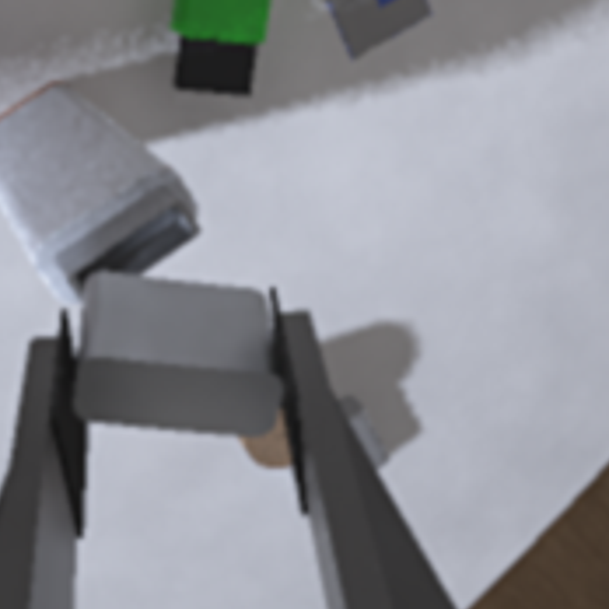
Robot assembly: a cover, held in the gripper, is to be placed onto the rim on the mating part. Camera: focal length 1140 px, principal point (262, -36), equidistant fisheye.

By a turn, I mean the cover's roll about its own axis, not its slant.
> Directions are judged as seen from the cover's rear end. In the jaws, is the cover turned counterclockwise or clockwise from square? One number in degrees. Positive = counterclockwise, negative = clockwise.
-14

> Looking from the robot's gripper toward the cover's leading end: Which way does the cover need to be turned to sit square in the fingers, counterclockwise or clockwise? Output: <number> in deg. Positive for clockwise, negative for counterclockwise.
-14

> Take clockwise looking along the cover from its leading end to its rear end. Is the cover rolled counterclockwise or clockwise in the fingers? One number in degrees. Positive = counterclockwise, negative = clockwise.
14

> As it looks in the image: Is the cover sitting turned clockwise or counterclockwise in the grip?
Clockwise
